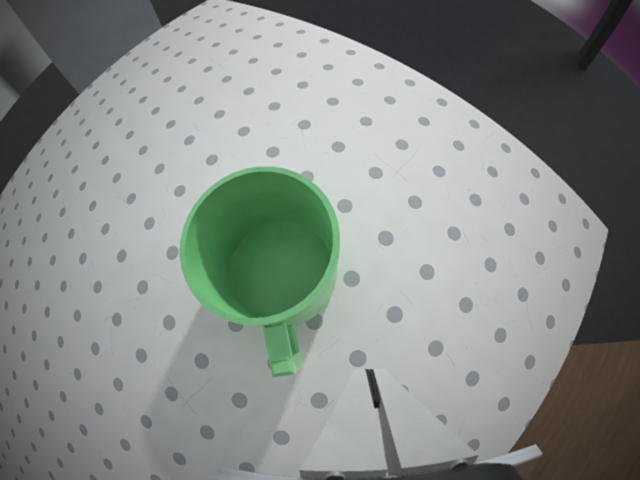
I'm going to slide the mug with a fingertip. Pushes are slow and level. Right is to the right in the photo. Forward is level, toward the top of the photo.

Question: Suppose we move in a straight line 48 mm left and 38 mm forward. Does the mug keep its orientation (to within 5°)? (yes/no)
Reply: no

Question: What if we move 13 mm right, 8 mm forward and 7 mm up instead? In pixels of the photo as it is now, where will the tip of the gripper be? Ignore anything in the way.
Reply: [398, 357]

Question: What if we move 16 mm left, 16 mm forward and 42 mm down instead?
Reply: [335, 338]
